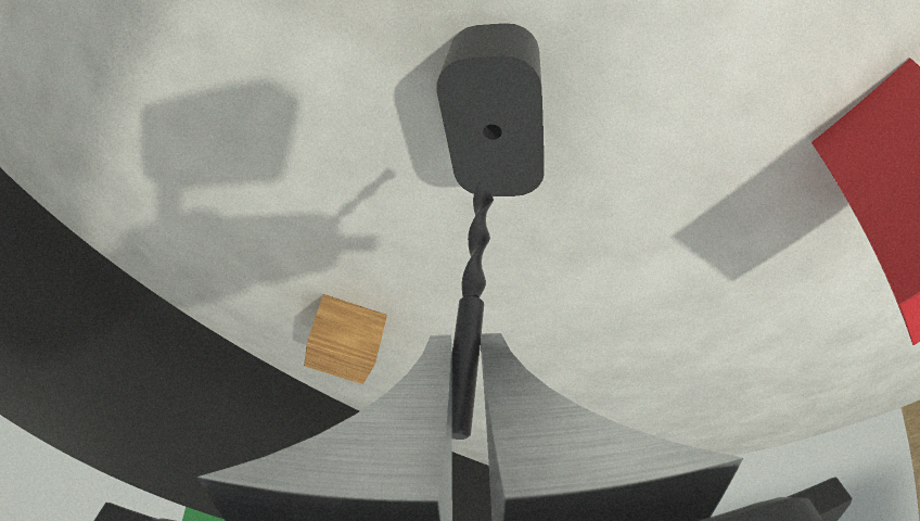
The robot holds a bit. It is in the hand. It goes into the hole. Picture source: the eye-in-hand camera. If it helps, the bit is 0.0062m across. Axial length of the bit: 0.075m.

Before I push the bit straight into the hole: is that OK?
Yes. It's lined up and straight, so guide it straight in.
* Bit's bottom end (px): x=484, y=189
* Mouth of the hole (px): x=492, y=132
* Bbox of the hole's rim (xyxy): [483, 124, 501, 139]
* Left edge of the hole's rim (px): x=483, y=130
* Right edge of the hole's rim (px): x=501, y=133
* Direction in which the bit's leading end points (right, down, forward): [0.11, -0.77, 0.63]
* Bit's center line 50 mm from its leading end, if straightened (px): x=465, y=335
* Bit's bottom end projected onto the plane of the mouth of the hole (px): x=491, y=132
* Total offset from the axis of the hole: 0.3 mm
